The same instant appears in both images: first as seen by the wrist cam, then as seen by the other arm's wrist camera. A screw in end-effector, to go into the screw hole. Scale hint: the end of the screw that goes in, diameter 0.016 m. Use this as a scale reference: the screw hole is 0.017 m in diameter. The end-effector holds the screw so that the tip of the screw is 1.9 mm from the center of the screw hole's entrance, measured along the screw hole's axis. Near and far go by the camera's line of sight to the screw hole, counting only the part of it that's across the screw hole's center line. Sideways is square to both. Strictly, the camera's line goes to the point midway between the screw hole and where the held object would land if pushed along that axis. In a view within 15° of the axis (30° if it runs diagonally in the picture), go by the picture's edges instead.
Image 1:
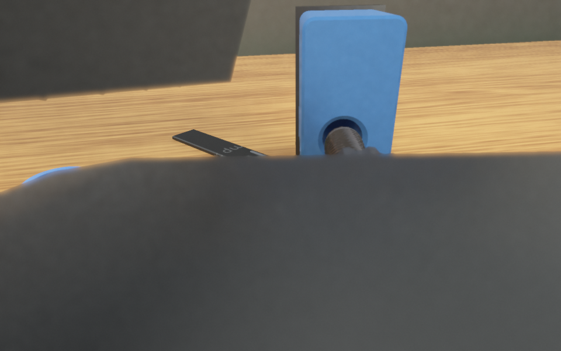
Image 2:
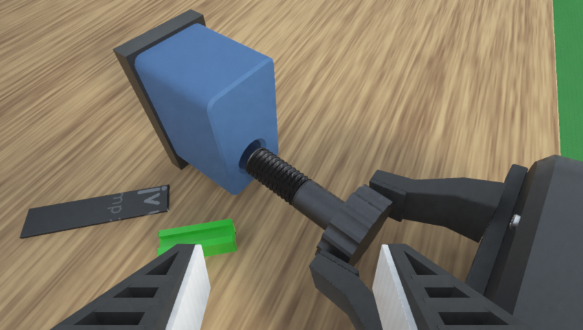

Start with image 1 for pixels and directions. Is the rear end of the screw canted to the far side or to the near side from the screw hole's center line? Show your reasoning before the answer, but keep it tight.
Tip at (343, 144)
10 mm back along its center line: (344, 152)
If it were straight, that would be at (346, 153)
The difference has a component of 1.3 px to the near side
At about 2.3 px/mm, that's 1.3 / 2.3 = 0.6 mm
Its rear end leans asin(0.6 / 10) = 3° that way, so its tip points to the far side
Answer: near side

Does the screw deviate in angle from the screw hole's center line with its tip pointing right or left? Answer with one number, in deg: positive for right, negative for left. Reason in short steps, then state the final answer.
Tip at (343, 144)
10 mm back along its center line: (344, 152)
If it were straight, that would be at (346, 153)
The difference has a component of 1.1 px left
At about 2.58 px/mm, that's 1.1 / 2.58 = 0.4 mm
Its rear end leans asin(0.4 / 10) = 2° that way, so its tip points right
Answer: 2

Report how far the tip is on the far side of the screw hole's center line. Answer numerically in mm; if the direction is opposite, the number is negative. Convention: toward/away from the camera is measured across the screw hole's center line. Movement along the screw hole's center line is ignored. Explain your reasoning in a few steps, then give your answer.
Image 1: tip at (343, 144), screw hole at (342, 139)
Image 2: tip at (255, 159), screw hole at (252, 156)
Let g be the gap along the axis, d the offset away from image 1's camera, and s the offset to the right in image 1
s ≈ -0.5 mm
In image 1 it looks 1.8 mm out along the axis: 0.39 g + 0.92 d = 1.8
In image 2 it looks 2.1 mm out along the axis: 0.88 g + 0.47 d + 0.06 s = 2.1
Solving: g = 1.8 mm, d = 1.2 mm
Answer: 1.2
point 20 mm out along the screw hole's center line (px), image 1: (349, 159)
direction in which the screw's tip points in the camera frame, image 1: [0.08, -0.43, 0.90]
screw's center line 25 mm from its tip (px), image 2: (292, 186)
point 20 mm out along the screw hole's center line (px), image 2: (283, 176)
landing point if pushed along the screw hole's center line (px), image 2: (253, 158)
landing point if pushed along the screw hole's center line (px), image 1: (342, 142)
